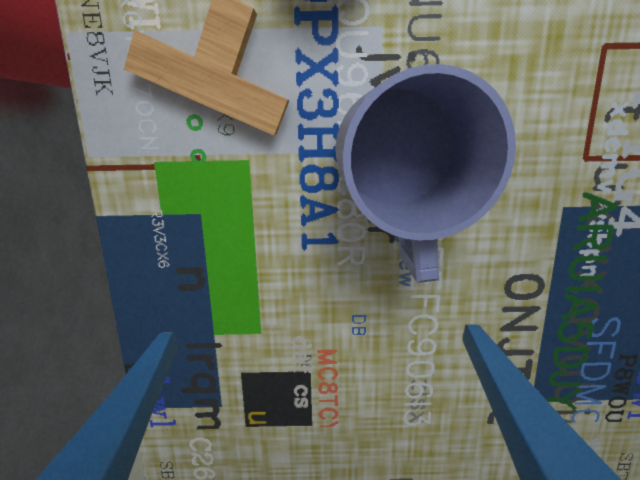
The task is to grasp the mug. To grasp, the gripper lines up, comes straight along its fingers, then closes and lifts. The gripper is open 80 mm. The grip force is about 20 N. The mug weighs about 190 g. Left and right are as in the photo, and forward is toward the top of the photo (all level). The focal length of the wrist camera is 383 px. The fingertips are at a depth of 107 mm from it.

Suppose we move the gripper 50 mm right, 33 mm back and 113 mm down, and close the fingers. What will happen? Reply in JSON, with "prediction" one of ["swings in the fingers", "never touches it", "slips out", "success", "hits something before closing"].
{"prediction": "never touches it"}

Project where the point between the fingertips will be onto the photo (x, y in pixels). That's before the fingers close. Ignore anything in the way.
[403, 285]

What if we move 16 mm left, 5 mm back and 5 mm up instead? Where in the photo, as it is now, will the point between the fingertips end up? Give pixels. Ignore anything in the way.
[261, 360]
